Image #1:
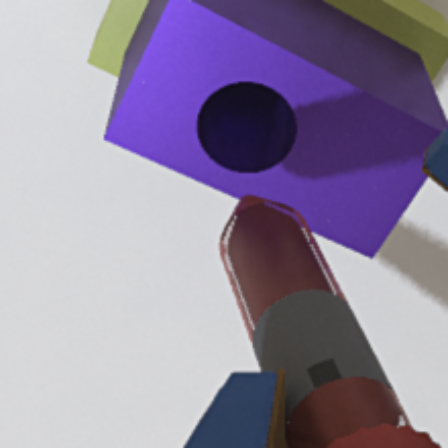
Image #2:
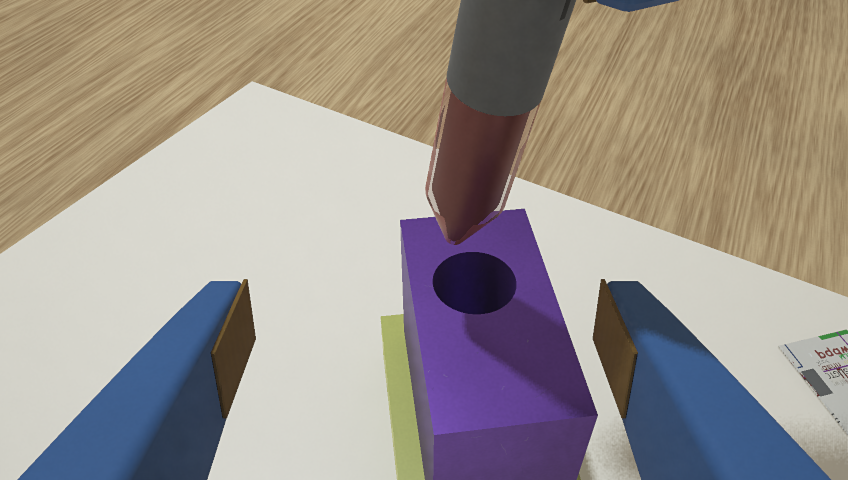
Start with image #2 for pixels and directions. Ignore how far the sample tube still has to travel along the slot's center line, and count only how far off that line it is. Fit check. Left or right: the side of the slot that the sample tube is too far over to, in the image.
Left
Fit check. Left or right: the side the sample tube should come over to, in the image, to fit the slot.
Right
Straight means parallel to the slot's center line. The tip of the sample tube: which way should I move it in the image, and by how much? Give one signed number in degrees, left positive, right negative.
-8°
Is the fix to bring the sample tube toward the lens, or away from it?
Away from the lens, 4.2 mm.
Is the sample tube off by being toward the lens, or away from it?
Toward the lens, 4.2 mm.
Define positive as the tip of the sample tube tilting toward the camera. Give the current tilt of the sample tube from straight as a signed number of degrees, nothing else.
-8
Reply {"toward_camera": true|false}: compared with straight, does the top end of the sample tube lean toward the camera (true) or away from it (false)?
{"toward_camera": true}
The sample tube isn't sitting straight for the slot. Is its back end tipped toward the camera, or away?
Toward
